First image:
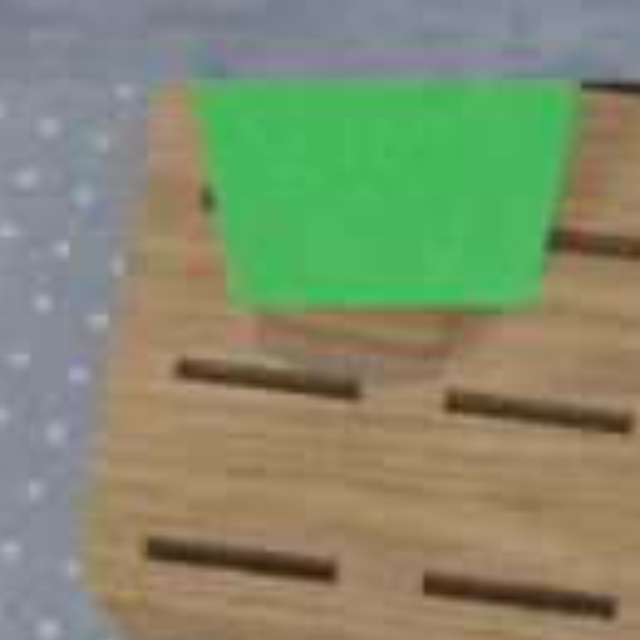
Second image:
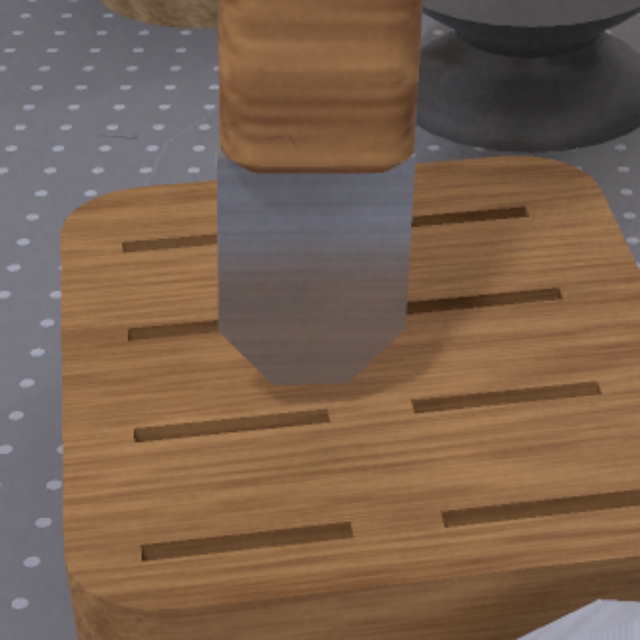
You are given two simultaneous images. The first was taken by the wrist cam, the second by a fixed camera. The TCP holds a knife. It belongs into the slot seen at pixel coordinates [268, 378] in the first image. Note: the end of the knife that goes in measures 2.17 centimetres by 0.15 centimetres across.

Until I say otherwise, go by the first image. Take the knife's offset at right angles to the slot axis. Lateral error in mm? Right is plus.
9.4 mm
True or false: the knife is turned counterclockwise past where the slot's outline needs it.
False
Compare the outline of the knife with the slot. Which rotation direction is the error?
Clockwise
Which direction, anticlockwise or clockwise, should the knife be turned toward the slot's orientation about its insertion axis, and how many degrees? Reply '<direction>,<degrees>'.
anticlockwise,2
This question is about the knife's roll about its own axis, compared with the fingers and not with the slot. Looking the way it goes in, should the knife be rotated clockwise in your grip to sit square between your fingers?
No
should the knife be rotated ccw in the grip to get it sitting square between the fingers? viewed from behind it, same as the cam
yes
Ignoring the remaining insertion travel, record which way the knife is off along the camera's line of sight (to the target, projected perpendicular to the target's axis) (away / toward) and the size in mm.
Toward, 2.3 mm
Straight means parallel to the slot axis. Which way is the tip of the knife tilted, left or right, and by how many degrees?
Left, 3 degrees
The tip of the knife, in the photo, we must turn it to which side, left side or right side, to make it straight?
right
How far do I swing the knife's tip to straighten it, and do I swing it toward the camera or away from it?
3°, toward the camera
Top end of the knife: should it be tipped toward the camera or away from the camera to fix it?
away
